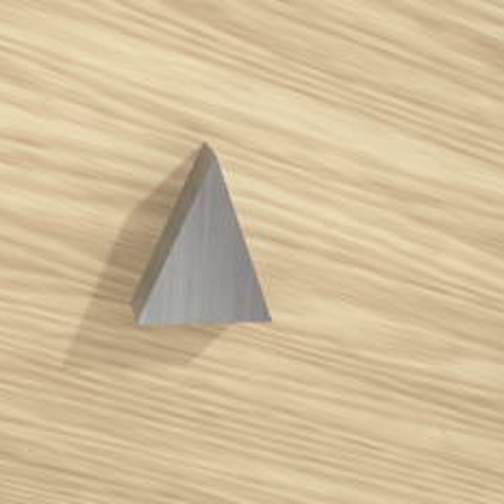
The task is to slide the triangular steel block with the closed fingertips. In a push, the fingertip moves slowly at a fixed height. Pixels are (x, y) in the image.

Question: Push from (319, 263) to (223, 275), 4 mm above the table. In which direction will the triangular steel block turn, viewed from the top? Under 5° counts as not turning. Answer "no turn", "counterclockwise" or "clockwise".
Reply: clockwise
